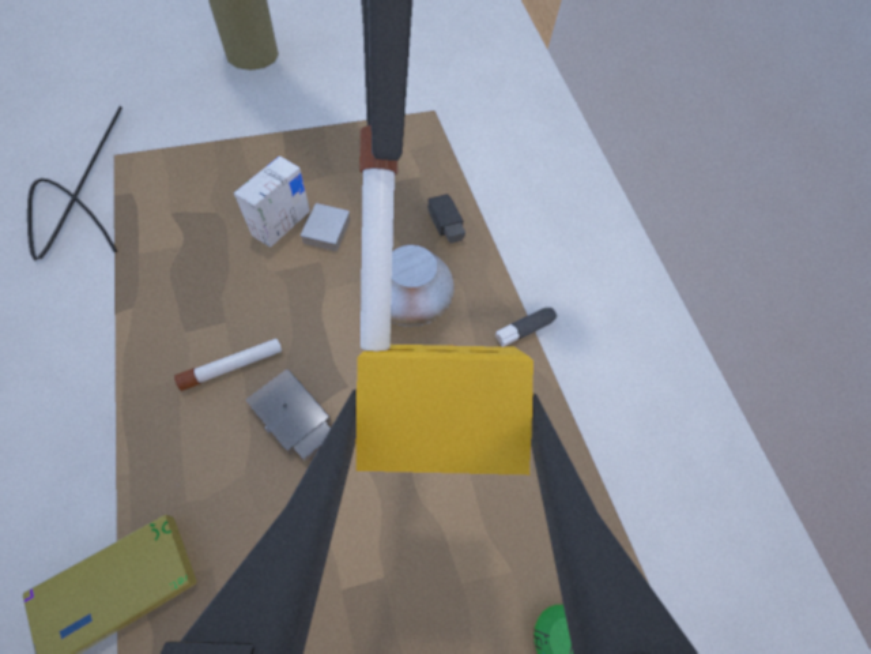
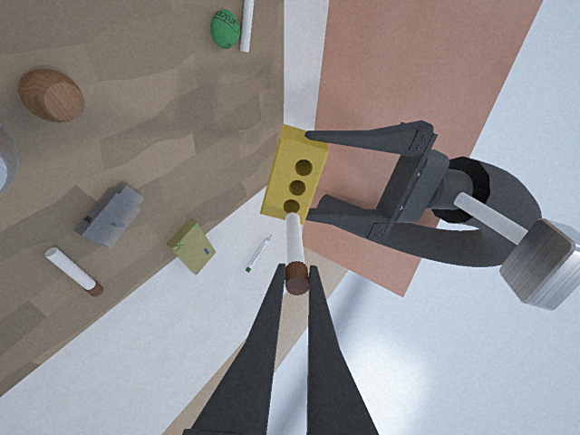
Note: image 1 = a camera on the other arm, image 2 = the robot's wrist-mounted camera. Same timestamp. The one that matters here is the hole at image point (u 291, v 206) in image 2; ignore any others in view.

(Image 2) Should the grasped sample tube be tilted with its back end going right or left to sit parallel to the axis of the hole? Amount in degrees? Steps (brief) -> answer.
Tip at (292, 218)
50 mm back along its center line: (295, 258)
If it were straight, that would be at (289, 258)
The difference has a component of 5.7 px right
At about 1.68 px/mm, that's 5.7 / 1.68 = 3.4 mm
Its back end leans asin(3.4 / 50) = 4° that way, so its tip points left
Answer: left, 4 degrees
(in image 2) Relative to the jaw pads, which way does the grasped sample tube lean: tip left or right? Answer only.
left
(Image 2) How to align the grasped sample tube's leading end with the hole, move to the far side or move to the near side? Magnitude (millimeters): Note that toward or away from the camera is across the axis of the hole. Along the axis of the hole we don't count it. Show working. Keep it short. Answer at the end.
Image 2: tip at (292, 218), hole at (291, 206)
Image 1: tip at (375, 348), hole at (399, 349)
Let g be the gap along the axis, d the offset away from image 2's camera, and s the offset to the right in image 2
s ≈ 1.4 mm
In image 2 it looks 8.2 mm out along the axis: 0.45 g + 0.89 d - 0.01 s = 8.2
In image 1 it looks 0.2 mm out along the axis: 1.0 g - 0.01 d - 0.1 s = 0.2
Solving: g = 0.4 mm, d = 9.0 mm
Answer: near side, 9.0 mm
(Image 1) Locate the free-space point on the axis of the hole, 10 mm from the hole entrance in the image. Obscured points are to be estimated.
(400, 321)
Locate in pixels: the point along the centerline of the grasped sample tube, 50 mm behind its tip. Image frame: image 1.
(378, 205)
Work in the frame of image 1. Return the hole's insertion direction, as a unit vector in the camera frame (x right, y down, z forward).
[-0.02, 1.00, 0.05]
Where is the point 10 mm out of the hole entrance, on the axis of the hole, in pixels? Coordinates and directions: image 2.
(290, 213)
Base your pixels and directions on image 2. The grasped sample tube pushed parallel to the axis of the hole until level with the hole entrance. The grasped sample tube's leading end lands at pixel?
(292, 217)
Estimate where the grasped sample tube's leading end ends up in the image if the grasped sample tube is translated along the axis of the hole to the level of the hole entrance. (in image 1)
(375, 349)
